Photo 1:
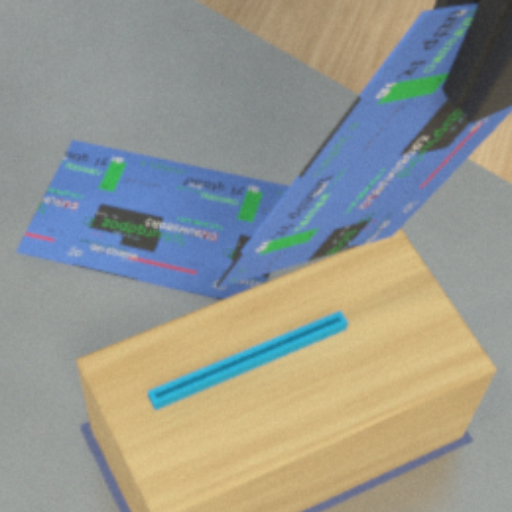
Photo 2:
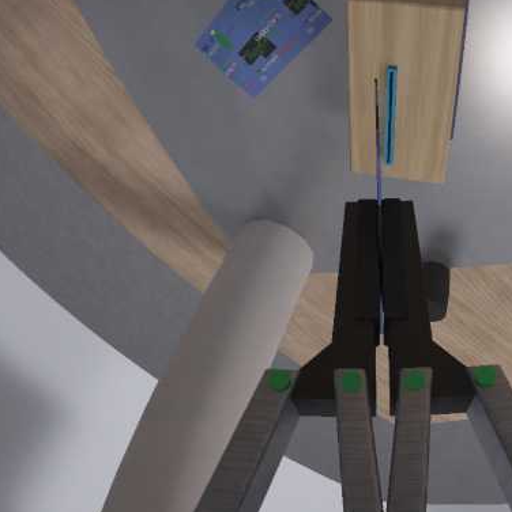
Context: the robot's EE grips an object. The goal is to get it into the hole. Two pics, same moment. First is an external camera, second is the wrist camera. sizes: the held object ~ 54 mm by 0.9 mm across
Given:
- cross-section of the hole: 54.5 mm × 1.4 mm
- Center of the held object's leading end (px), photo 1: [308, 259]
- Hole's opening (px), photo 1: [249, 356]
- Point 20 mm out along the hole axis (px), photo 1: [253, 316]
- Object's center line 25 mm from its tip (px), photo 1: [360, 199]
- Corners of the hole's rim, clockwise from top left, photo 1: [158, 391], [335, 317], [338, 321], [160, 396]
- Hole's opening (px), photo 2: [389, 120]
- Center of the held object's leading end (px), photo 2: [377, 142]
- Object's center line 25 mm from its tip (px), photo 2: [377, 165]
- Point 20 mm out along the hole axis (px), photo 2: [382, 145]
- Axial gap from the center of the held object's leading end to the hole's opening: 35.8 mm
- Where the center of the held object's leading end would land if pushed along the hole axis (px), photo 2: [390, 96]
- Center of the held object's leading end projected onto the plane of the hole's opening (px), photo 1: [296, 336]
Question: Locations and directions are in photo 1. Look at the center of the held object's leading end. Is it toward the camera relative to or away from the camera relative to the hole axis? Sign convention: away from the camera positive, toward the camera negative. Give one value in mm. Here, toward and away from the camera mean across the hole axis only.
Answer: 7.6
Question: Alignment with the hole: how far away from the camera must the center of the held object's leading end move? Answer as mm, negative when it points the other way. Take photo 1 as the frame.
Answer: -7.6
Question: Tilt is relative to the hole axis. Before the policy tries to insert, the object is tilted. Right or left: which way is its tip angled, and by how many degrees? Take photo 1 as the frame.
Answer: Left, 22 degrees
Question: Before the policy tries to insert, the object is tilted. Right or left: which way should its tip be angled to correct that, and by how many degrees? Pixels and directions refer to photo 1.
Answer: Right, 22 degrees
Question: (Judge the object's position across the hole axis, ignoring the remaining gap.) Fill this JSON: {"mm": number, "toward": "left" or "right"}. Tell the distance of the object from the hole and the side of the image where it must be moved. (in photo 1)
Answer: {"mm": 11.7, "toward": "left"}
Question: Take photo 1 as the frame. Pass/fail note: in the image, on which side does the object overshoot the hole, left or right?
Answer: Right
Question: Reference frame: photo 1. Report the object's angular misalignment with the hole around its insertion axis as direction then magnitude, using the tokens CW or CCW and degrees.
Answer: CCW 4
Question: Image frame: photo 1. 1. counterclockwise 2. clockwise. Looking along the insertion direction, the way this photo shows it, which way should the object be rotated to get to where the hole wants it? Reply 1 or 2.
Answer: 2
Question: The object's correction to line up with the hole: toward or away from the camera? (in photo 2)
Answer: Away
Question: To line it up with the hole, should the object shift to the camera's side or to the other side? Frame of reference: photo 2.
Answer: the other side
